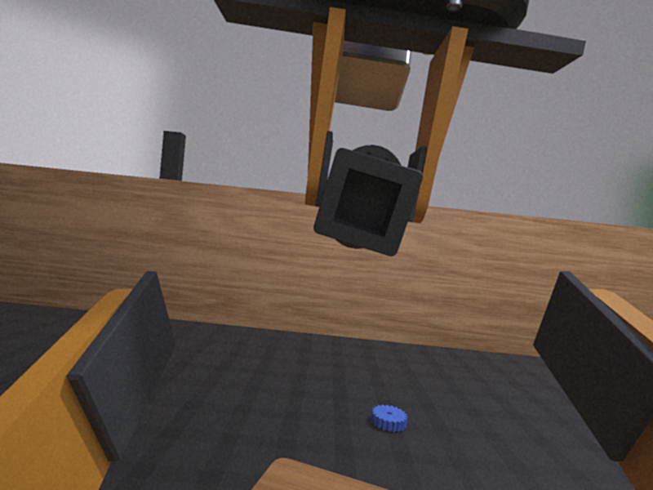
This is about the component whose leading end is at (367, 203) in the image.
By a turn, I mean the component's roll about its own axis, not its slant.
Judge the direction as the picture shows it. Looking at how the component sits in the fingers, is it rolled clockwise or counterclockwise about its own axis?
clockwise

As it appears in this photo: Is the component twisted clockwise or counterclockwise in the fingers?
clockwise

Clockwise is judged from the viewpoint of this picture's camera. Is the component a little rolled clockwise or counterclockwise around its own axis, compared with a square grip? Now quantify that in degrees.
clockwise, 8°
